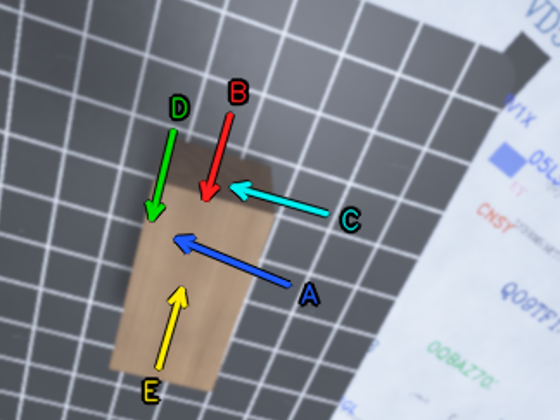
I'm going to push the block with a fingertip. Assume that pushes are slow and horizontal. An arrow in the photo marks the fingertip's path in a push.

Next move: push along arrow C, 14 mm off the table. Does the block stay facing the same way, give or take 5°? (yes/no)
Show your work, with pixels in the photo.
The push goes from (326, 213) to (233, 187).
In the photo, it goes mostly left.
The center of mass is at (190, 266). Projected to the push's height, it's at (193, 250).
The push's line passes above the center of mass.
Pushing left, above the center of mass, turns it counterclockwise.
Answer: no
